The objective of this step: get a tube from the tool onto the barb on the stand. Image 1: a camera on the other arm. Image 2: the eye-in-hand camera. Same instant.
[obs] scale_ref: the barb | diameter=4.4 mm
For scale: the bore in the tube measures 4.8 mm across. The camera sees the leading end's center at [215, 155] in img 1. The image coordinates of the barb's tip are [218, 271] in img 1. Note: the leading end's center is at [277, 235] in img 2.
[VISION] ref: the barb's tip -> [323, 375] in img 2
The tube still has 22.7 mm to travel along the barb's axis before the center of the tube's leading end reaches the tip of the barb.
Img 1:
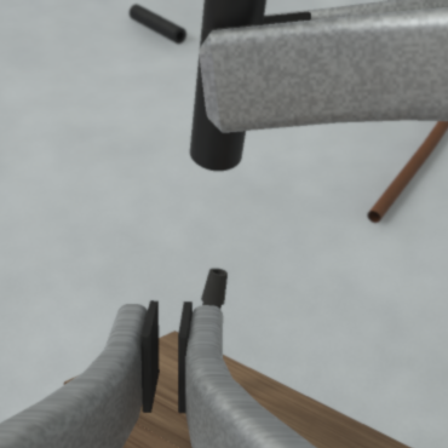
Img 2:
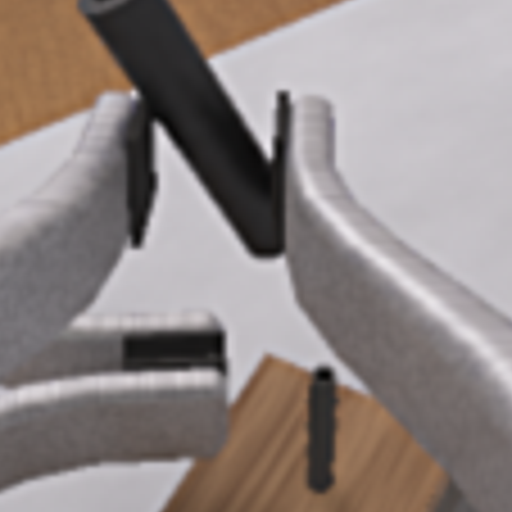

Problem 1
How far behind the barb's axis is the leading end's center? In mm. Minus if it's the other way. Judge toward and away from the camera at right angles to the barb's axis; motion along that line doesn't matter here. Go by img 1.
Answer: -6.0
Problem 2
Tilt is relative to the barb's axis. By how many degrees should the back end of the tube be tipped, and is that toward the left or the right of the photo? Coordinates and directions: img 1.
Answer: 2°, toward the right.
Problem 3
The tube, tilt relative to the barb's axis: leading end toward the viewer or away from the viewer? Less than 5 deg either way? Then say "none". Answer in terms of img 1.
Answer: Away
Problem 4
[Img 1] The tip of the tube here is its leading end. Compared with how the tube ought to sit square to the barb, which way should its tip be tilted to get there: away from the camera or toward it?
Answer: Toward it
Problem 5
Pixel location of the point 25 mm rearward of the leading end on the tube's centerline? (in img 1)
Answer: [232, 18]
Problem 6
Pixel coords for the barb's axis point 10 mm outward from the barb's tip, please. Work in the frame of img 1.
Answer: [228, 220]
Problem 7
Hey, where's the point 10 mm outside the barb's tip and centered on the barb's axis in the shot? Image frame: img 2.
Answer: [325, 326]
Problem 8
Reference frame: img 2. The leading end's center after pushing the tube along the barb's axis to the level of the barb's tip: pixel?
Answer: [277, 351]
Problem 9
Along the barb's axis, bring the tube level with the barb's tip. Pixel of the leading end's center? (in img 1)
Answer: [192, 279]
